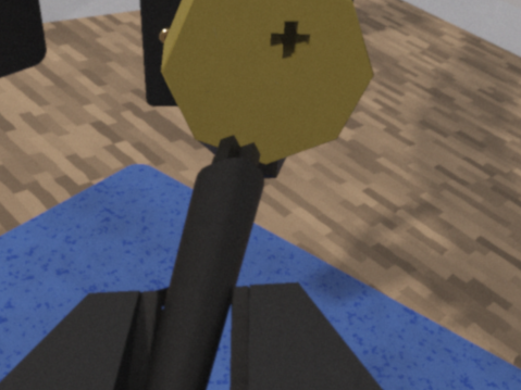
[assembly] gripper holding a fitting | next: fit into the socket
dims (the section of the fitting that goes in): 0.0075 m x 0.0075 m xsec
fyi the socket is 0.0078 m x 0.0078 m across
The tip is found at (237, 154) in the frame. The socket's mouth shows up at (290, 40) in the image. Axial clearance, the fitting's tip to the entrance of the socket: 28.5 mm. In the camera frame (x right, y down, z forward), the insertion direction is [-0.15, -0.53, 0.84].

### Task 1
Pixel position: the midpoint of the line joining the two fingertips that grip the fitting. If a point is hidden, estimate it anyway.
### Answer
(198, 303)

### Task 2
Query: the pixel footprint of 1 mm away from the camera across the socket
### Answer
4.8

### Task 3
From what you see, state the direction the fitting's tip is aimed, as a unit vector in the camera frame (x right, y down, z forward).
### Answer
[0.05, -0.56, 0.83]

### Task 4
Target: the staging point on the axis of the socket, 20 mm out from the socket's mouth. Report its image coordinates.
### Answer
(304, 82)

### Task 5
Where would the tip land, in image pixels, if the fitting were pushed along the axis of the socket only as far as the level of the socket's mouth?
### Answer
(229, 82)

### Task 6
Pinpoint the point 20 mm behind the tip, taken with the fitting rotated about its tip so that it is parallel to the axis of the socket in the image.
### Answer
(245, 226)

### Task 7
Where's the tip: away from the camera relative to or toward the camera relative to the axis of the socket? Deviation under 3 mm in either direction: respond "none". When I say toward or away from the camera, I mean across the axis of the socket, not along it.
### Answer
away

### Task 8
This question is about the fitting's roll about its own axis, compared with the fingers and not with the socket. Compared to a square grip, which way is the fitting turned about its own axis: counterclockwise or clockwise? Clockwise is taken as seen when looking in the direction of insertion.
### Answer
counterclockwise

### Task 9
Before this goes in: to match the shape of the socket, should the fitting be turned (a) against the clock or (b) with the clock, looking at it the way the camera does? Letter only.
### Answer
b

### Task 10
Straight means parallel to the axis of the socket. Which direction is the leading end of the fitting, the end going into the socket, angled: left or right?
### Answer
right

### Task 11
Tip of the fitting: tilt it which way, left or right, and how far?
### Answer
12° to the left

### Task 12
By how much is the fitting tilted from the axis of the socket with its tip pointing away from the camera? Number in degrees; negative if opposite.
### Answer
0
